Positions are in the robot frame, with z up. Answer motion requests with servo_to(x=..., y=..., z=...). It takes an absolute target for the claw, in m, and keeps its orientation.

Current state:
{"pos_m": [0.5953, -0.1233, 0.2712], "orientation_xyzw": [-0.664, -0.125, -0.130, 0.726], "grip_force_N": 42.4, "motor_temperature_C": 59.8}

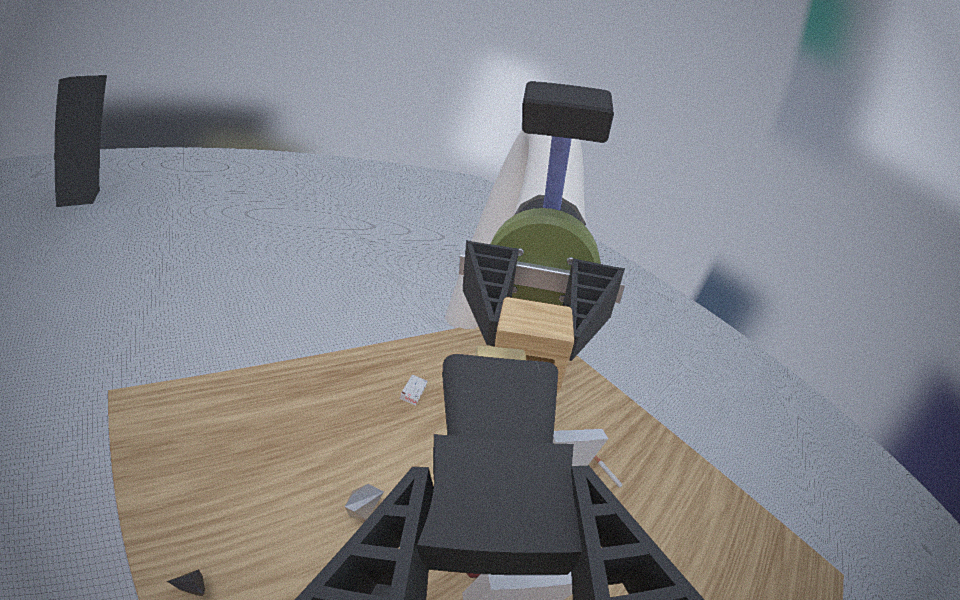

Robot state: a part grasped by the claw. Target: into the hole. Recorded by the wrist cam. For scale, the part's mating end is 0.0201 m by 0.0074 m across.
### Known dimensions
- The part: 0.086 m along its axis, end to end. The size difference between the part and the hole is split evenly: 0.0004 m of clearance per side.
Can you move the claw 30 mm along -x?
servo_to(x=0.5653, y=-0.1233, z=0.2712)
